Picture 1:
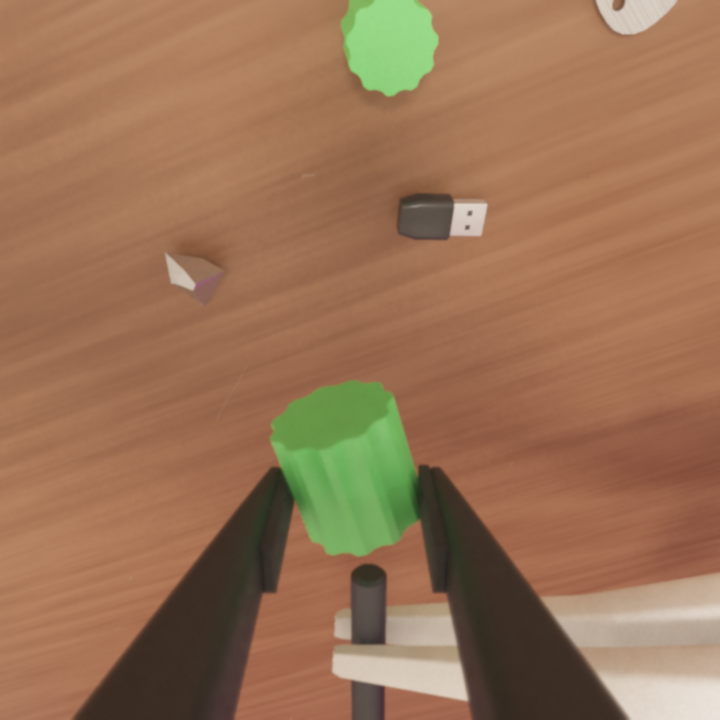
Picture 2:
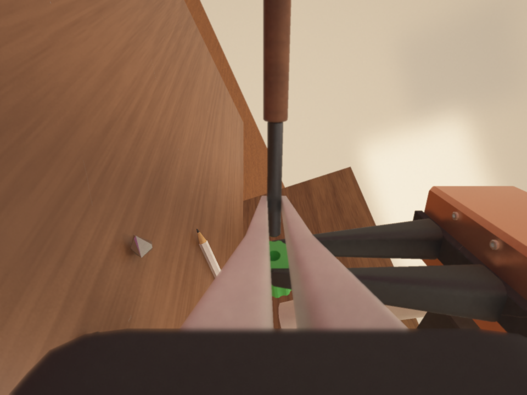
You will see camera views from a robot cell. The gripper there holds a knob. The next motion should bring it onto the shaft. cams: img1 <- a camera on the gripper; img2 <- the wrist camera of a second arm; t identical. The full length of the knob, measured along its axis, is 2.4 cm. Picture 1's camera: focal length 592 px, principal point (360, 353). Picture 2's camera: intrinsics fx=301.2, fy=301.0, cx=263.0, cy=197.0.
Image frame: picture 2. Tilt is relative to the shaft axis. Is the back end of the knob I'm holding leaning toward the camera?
No.
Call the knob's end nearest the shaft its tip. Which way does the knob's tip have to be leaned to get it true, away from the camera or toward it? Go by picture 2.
Away
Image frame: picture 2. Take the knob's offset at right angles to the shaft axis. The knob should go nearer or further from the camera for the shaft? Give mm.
Nearer, 1 mm.
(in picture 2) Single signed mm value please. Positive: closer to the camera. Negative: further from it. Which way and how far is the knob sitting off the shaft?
-1
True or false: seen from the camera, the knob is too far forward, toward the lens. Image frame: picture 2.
False
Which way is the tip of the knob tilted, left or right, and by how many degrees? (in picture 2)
Left, 6 degrees
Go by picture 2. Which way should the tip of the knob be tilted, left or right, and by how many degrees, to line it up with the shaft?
Right, 6 degrees
